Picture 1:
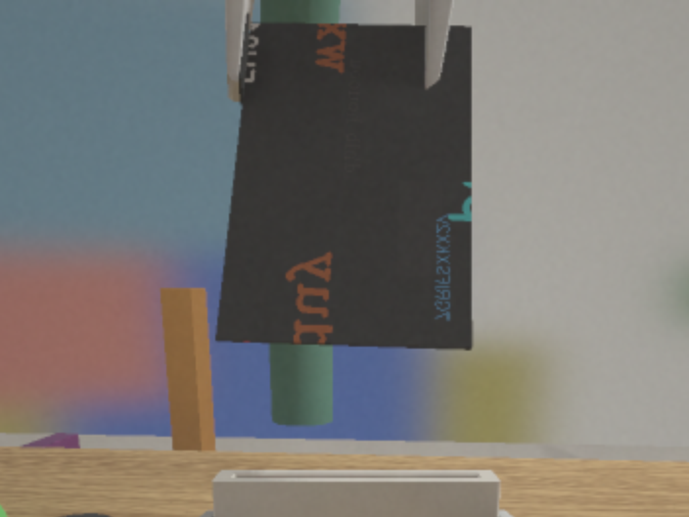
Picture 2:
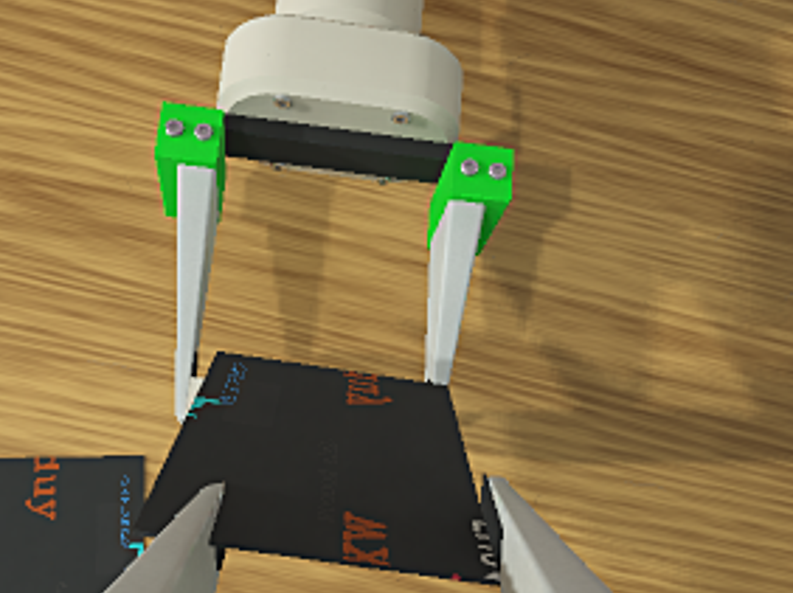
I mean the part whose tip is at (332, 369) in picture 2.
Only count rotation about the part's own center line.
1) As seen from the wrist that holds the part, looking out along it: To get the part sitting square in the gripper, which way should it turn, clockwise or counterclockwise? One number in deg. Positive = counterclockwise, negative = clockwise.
9
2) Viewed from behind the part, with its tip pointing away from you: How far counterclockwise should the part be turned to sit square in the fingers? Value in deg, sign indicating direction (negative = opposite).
9
